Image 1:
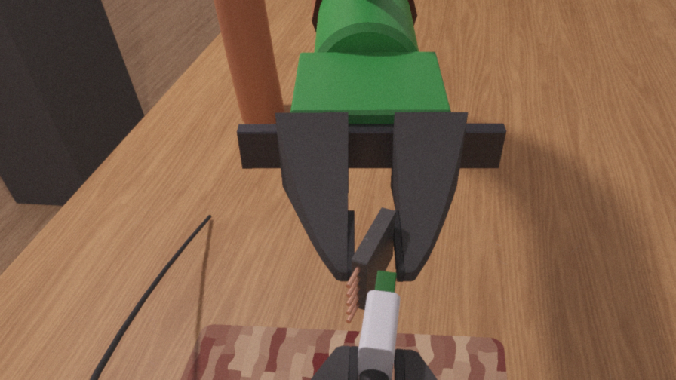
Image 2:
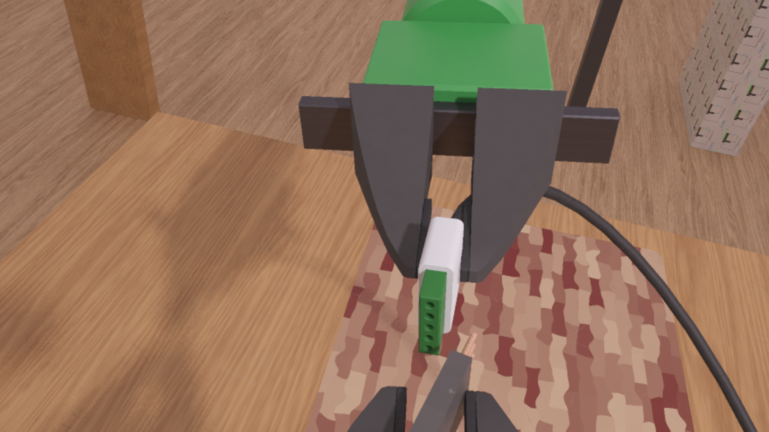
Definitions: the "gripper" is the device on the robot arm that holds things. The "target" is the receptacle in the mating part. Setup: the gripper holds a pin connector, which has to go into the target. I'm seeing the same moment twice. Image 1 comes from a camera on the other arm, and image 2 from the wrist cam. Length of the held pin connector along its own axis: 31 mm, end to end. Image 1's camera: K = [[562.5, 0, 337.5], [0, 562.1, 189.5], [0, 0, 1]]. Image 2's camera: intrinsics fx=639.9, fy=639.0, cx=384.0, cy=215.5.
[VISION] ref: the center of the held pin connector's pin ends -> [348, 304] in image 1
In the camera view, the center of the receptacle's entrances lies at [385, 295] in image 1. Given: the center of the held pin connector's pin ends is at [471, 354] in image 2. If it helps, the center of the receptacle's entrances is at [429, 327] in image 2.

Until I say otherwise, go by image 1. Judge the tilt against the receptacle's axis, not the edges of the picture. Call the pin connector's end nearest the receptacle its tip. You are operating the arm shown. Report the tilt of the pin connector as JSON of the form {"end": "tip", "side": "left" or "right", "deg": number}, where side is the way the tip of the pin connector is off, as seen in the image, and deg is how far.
{"end": "tip", "side": "left", "deg": 14}
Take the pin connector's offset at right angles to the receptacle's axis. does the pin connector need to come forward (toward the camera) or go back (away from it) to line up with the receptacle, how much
forward, 7 mm
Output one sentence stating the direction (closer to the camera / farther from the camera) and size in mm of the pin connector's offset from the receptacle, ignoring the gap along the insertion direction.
The pin connector is 7 mm farther from the camera.
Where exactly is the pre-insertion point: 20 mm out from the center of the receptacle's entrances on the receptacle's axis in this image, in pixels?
[392, 241]
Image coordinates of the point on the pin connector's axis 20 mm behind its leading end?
[374, 255]
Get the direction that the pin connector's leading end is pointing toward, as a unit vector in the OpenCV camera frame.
[-0.40, 0.56, -0.72]
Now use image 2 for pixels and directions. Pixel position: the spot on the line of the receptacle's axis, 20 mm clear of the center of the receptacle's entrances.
[411, 408]
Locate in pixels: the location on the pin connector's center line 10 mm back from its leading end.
[454, 390]
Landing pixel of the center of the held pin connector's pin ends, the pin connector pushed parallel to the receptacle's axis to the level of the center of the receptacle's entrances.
[471, 353]
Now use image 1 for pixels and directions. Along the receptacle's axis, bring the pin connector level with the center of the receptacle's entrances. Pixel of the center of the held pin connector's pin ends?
[348, 306]
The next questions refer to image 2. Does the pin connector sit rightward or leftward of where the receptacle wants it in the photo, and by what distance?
Rightward, 10 mm
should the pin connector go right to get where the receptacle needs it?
no
